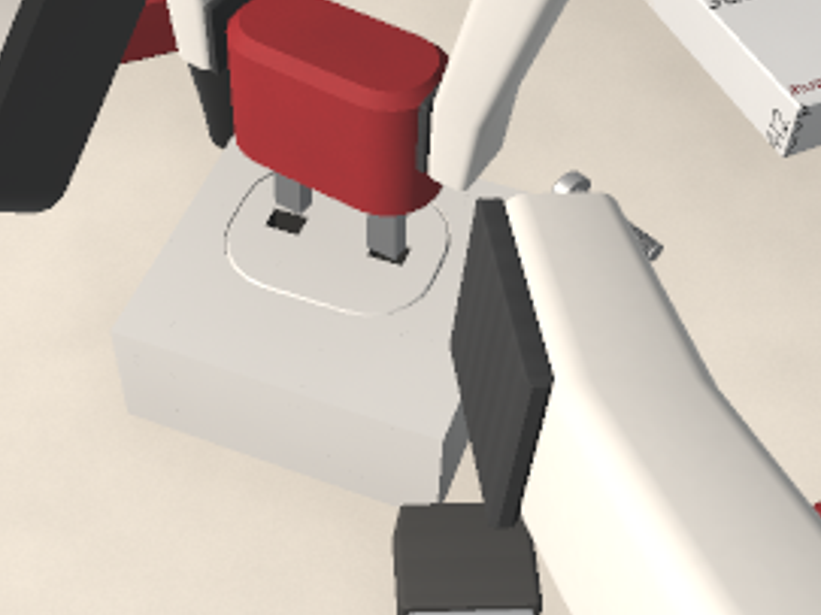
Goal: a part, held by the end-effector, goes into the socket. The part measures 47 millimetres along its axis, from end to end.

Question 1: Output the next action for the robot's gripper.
Swing the part's top 2° toward the camera, pivoting on its tip. Twist it 12° counterclockwise, as seen from its top. Then slide it straight in.
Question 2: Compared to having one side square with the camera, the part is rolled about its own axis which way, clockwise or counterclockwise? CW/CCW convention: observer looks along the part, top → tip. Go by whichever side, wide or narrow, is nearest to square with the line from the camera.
clockwise
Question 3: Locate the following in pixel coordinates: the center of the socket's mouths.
[337, 236]
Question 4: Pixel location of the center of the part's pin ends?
[339, 226]
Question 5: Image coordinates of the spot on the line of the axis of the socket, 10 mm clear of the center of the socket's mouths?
[336, 202]
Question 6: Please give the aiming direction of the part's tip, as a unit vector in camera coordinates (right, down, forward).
[0.05, 0.69, 0.72]
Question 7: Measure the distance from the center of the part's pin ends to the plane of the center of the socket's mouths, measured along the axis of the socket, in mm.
2.9 mm
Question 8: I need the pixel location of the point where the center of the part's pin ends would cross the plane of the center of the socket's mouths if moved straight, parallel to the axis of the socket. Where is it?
[339, 236]
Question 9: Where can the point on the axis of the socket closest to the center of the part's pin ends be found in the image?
[337, 226]
